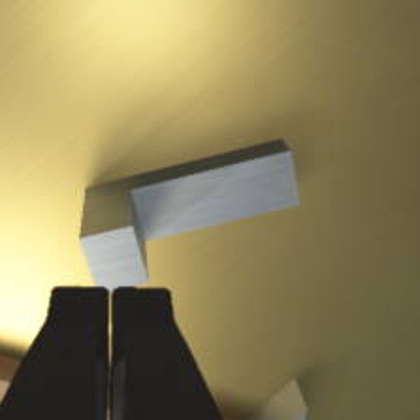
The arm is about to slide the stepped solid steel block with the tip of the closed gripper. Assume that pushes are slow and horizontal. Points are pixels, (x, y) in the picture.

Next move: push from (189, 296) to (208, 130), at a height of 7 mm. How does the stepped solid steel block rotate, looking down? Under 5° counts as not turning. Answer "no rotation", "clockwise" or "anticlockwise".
anticlockwise

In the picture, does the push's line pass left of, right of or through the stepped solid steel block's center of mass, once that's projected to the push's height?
Right of it

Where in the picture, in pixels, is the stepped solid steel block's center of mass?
(166, 209)

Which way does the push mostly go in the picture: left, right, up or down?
up
